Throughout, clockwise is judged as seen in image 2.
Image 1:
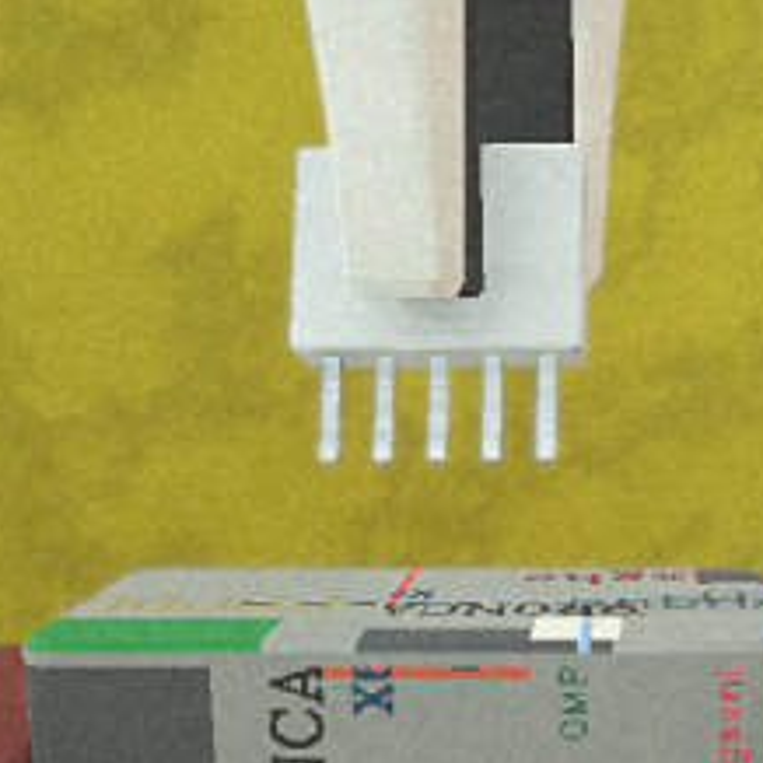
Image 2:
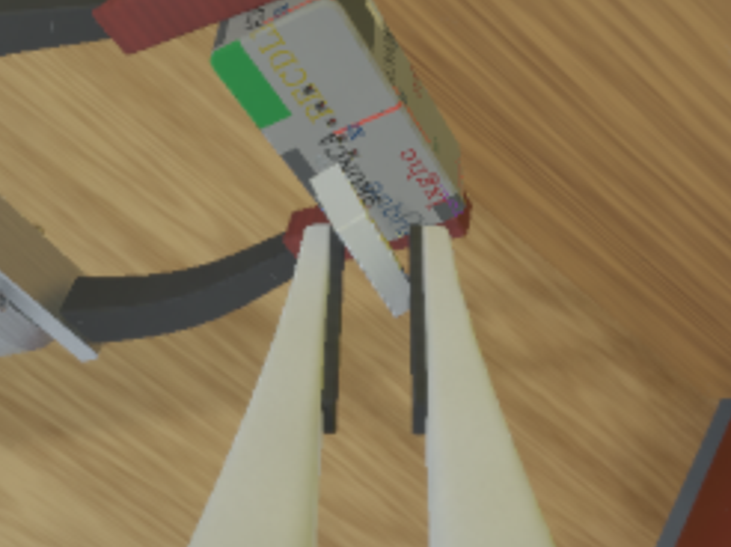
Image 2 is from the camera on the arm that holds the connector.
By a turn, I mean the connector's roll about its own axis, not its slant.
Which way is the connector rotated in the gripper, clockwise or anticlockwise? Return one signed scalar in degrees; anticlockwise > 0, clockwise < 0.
27.2
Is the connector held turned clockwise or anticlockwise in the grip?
Anticlockwise
